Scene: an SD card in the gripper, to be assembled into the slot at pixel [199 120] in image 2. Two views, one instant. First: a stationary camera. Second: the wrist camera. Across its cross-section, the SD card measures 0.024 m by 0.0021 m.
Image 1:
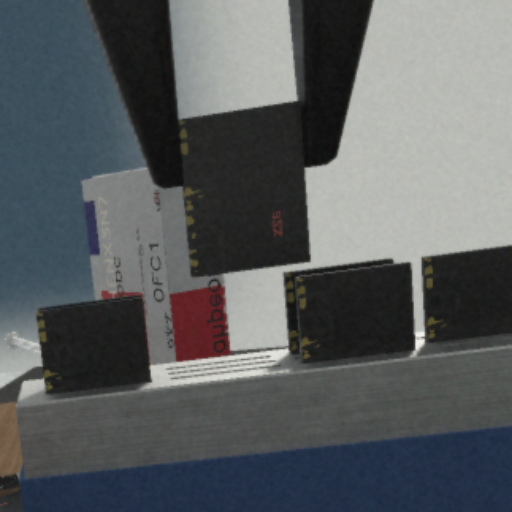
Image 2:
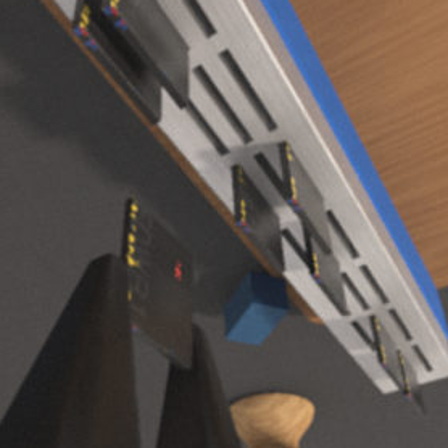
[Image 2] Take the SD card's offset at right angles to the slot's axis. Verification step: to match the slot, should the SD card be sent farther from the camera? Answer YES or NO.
NO

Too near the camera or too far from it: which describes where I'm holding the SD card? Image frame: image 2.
Too far from it.

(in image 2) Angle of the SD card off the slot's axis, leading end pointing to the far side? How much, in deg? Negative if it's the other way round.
-0.7
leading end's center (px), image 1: (249, 269)
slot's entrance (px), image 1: (225, 372)
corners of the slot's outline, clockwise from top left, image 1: (170, 377), (280, 364), (282, 366), (171, 379)
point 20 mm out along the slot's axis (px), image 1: (217, 283)
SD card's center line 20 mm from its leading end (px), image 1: (242, 171)
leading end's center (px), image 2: (161, 229)
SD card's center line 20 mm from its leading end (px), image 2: (158, 299)
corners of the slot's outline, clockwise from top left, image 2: (165, 84), (175, 78), (230, 152), (221, 156)
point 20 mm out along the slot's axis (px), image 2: (201, 179)
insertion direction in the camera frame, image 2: [-0.02, -0.83, 0.55]
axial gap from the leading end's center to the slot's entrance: 2.4 cm
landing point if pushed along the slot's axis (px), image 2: (162, 160)
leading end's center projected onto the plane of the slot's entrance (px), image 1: (258, 380)
